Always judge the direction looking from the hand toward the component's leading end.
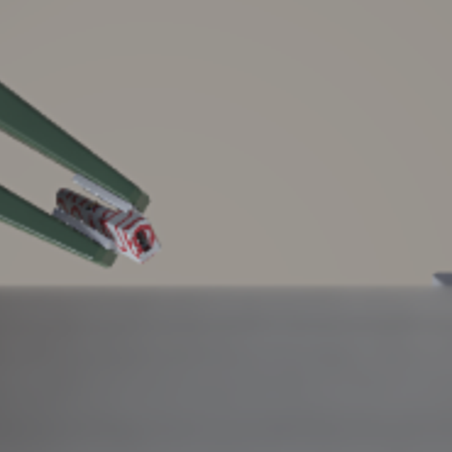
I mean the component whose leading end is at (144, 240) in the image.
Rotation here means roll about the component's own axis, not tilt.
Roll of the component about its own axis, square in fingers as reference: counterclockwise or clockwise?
Counterclockwise
